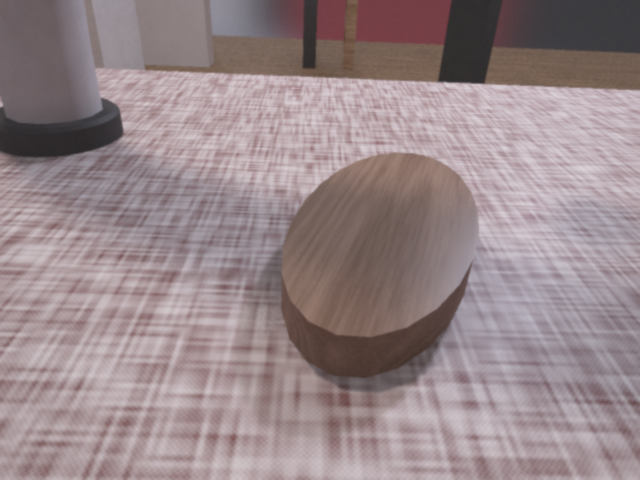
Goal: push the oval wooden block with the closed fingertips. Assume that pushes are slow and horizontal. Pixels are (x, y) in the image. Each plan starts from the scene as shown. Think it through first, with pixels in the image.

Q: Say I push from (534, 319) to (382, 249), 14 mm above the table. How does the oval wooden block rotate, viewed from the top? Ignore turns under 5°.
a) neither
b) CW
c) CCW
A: Center of mass: (385, 233)
Looking along the push, its line passes 19 mm left of the center of mass.
Pushing on the left turns it clockwise.
Answer: b

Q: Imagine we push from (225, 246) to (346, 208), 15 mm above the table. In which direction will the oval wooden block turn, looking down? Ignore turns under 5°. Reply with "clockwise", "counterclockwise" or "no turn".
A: Center of mass: (385, 233)
Looking along the push, its line passes 25 mm left of the center of mass.
Pushing on the left turns it clockwise.
Answer: clockwise
